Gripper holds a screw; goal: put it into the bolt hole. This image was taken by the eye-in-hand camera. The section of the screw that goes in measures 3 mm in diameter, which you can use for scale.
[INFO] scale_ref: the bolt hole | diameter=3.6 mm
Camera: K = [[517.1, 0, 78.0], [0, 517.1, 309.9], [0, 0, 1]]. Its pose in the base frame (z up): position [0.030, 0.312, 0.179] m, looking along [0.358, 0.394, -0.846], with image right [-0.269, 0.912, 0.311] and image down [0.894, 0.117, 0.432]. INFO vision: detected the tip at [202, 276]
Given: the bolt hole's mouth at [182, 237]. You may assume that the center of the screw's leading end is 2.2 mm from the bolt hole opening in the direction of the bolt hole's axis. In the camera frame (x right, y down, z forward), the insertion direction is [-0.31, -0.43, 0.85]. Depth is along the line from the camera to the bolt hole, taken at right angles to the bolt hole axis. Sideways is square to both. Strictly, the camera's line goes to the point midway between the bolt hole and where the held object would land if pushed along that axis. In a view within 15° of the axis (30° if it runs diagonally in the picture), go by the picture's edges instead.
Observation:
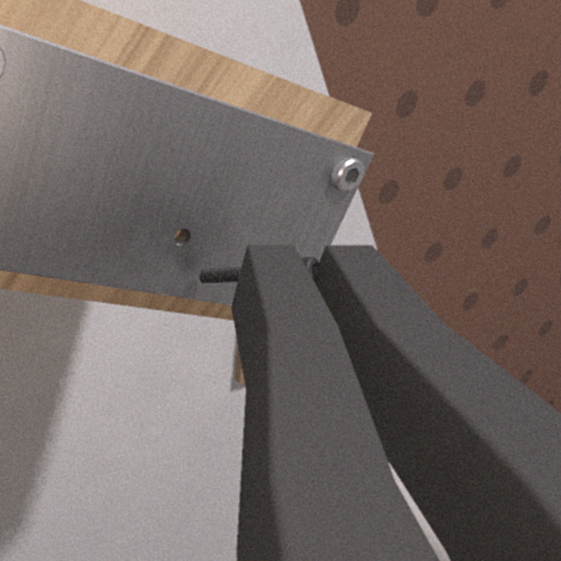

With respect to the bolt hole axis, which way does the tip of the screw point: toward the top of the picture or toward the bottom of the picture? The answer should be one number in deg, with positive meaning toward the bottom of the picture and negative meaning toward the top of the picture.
31
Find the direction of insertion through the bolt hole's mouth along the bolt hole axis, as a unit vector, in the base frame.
[0.00, 0.00, -1.00]
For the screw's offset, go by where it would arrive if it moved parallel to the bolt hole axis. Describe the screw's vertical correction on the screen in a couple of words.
Move it up
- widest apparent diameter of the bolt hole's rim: 19 px
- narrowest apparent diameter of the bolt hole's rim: 15 px
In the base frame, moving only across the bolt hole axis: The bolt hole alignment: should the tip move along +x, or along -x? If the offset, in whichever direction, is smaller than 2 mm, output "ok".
-x
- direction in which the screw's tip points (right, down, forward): [-0.65, -0.01, 0.76]
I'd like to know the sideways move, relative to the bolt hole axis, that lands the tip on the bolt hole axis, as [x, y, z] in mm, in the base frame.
[-6.4, -6.2, 0.0]
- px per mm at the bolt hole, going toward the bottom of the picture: 5.3
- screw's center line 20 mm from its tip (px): [299, 271]
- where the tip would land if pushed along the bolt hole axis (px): [197, 272]
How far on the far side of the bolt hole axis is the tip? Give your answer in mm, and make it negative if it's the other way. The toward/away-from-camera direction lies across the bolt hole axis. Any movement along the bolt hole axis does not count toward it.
8
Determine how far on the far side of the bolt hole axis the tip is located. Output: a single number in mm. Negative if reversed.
8
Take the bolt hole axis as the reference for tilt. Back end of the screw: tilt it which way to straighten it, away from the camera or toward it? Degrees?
Toward the camera, 9°
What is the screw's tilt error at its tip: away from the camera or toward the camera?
The tip is off by 9° toward the camera.
